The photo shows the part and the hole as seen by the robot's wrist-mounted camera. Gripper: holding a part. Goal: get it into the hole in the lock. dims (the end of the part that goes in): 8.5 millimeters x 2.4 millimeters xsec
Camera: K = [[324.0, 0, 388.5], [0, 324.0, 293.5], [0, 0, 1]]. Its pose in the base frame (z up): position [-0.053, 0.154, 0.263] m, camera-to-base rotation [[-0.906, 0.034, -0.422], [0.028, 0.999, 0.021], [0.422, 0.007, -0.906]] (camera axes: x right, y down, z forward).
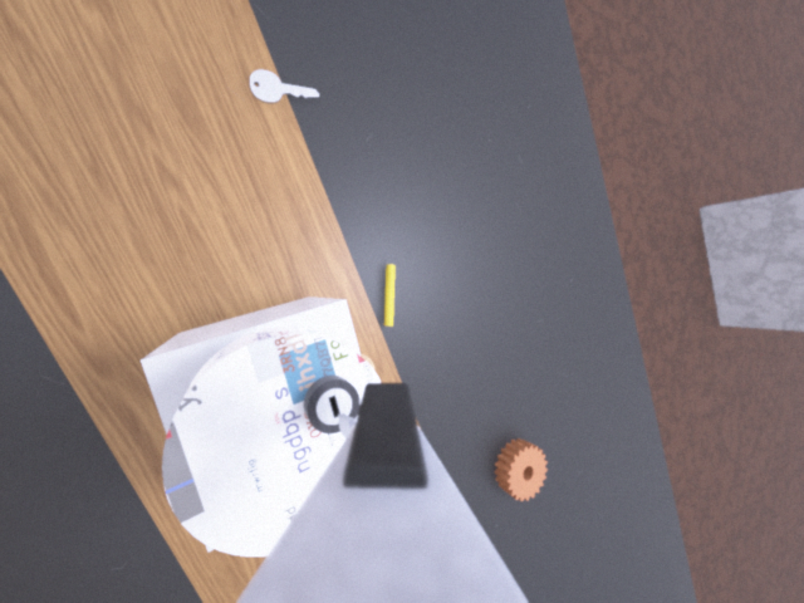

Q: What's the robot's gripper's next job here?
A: Turn the part 15.9° anticlockwise, as seen from its rear end. Shift the part 0.6 mm to the right. Then slide it straight in.
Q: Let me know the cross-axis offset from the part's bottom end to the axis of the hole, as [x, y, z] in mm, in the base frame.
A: [-0.6, -0.1, 0.0]
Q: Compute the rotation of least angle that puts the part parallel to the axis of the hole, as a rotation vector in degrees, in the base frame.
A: [0, 0, 0]
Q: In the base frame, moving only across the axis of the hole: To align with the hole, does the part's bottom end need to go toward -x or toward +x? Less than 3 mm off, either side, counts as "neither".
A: neither
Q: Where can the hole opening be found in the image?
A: (334, 406)
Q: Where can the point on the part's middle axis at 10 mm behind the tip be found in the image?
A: (349, 427)
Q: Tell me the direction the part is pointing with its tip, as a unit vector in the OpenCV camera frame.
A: [-0.42, -0.01, 0.91]
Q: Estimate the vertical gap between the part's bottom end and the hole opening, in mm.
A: 11.4
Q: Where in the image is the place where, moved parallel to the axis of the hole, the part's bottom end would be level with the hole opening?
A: (333, 407)
